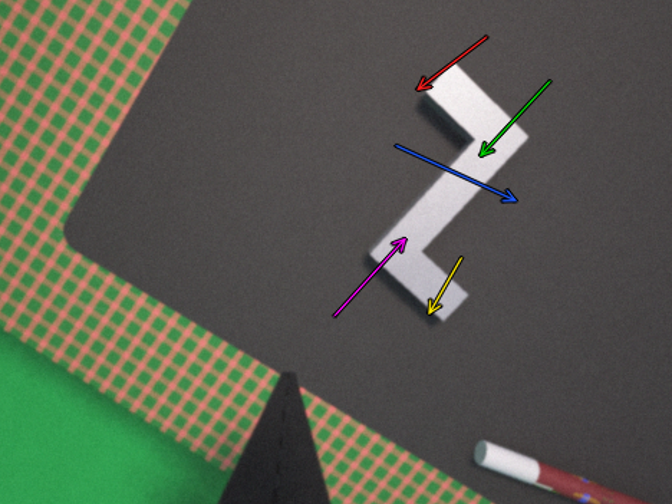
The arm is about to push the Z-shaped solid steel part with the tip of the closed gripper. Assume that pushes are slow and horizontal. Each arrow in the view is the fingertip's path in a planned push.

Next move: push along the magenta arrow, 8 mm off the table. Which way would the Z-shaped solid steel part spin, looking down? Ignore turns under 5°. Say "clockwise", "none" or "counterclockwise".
none
